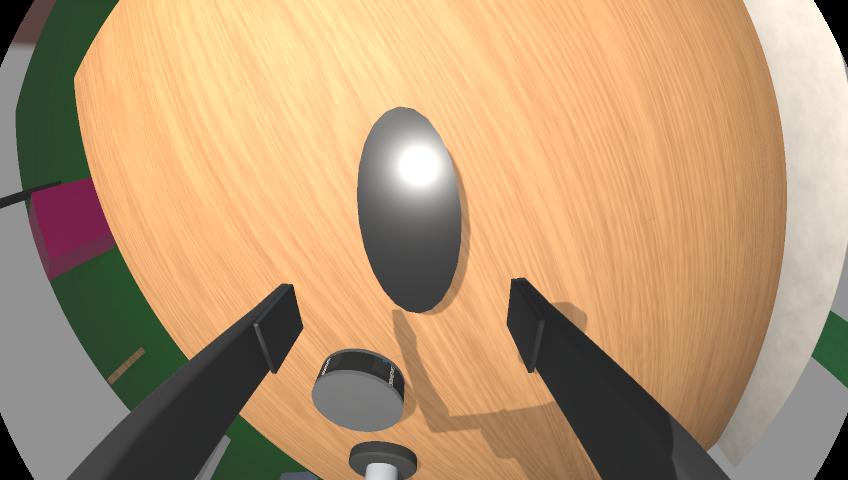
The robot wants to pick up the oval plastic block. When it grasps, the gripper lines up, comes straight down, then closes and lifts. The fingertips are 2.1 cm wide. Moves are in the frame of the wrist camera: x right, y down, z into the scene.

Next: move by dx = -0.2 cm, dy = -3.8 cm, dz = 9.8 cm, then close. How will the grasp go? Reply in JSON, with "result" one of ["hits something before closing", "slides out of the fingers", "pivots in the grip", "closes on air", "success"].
{"result": "success"}

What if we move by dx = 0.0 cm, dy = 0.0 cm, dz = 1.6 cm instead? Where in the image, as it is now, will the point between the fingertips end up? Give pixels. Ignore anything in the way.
[403, 299]

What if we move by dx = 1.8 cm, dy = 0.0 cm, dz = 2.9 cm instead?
[443, 293]

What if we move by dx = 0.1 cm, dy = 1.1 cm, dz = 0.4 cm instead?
[404, 332]

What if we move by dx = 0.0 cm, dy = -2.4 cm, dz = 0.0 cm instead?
[399, 245]

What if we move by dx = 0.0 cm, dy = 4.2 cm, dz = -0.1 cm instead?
[402, 403]

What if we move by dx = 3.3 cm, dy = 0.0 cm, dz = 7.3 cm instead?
[462, 280]

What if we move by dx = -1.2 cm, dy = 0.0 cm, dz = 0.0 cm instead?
[370, 306]

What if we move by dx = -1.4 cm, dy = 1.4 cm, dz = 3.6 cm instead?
[380, 316]
